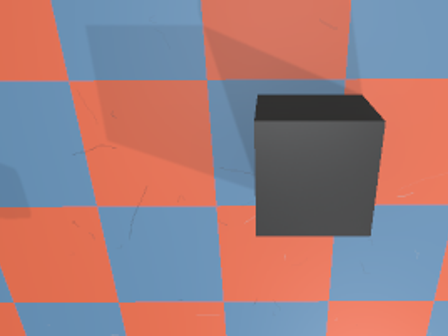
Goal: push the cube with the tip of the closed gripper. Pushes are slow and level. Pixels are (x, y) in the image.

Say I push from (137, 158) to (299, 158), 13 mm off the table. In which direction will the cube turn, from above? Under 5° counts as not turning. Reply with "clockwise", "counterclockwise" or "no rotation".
no rotation
